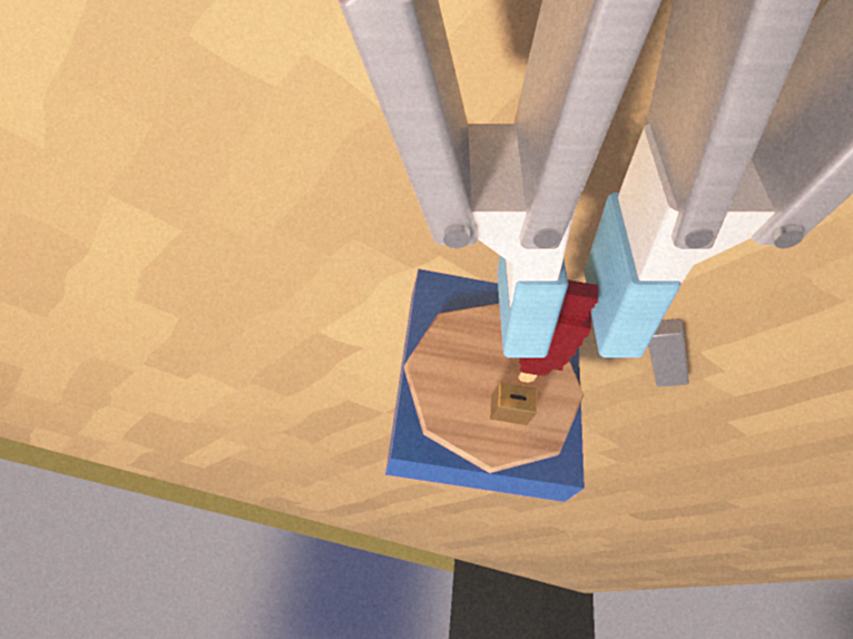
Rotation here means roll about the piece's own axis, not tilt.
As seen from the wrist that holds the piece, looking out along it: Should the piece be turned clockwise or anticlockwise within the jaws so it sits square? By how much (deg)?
8° anticlockwise

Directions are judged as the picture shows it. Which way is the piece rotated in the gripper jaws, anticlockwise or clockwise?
Clockwise

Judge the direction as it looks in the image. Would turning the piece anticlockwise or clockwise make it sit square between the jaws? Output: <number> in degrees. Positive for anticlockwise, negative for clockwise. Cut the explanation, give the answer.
8

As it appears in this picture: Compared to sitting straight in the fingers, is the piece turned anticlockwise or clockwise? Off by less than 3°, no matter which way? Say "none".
Clockwise
